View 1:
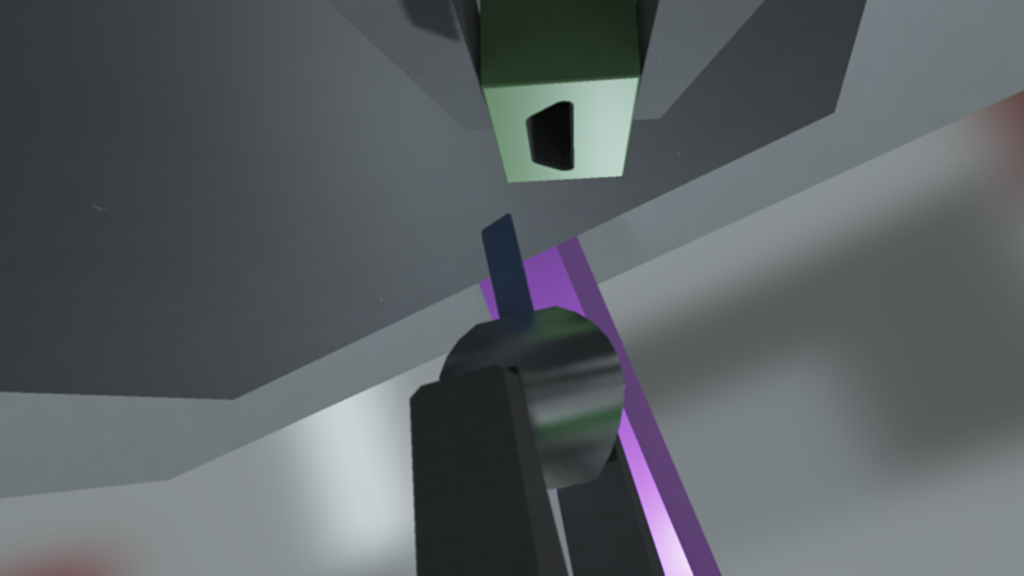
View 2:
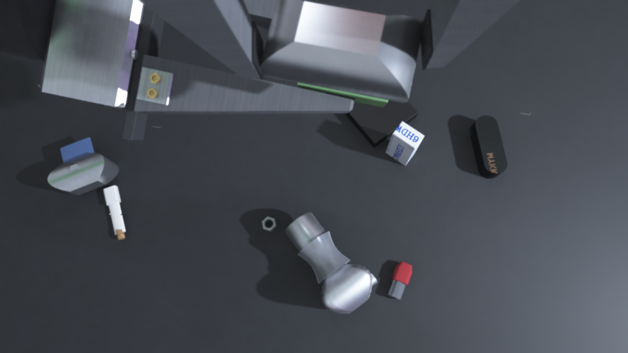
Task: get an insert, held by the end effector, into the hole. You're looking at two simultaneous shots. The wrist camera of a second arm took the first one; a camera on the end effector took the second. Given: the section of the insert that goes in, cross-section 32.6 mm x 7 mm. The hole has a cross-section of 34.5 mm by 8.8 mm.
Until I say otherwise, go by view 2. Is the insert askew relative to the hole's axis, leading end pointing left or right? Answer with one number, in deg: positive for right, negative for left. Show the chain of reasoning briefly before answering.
Leading end at (342, 84)
50 mm back along its center line: (340, 31)
If it were straight, that would be at (342, 60)
The difference has a component of 2.8 px left
At about 2.86 px/mm, that's 2.8 / 2.86 = 1.0 mm
Its tail end leans asin(1.0 / 50) = 1° that way, so its leading end points right
So: 1
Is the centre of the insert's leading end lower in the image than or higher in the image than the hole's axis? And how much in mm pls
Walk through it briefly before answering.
Leading end at (342, 84), hole at (348, 70)
Gap along the axis ≈ 24.1 mm
Pushed straight in, it lands at (341, 91)
Its miss has a component of 21.5 px toward the bottom of the picture
Scale that way ≈ 1.92 px/mm
Offset = 21.5 / 1.92 = 11.2 mm
So: 11.2 mm lower
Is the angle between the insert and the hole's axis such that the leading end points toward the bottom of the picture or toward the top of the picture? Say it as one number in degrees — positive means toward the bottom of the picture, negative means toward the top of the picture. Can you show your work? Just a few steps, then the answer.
Leading end at (342, 84)
50 mm back along its center line: (340, 31)
If it were straight, that would be at (342, 60)
The difference has a component of 29.4 px toward the top of the picture
At about 2.9 px/mm, that's 29.4 / 2.9 = 10.1 mm
Its tail end leans asin(10.1 / 50) = 12° that way, so its leading end points toward the bottom of the picture
So: 12
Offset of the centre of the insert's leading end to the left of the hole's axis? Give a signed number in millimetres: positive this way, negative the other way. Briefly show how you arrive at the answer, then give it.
Leading end at (342, 84), hole at (348, 70)
Gap along the axis ≈ 24.1 mm
Pushed straight in, it lands at (341, 91)
Its miss has a component of 6.3 px left
Scale that way ≈ 1.9 px/mm
Offset = 6.3 / 1.9 = 3.3 mm
So: 3.3
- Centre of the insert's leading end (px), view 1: (502, 244)
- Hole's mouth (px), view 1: (551, 140)
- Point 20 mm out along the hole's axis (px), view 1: (554, 224)
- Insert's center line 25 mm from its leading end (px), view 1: (526, 353)
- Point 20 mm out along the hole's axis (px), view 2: (349, 61)
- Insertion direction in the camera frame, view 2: [0.06, -0.06, 1.00]
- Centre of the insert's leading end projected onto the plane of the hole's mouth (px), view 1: (499, 142)
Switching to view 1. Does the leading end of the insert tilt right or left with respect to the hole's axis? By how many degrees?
11° left
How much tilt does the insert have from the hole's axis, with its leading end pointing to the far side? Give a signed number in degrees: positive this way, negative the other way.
4
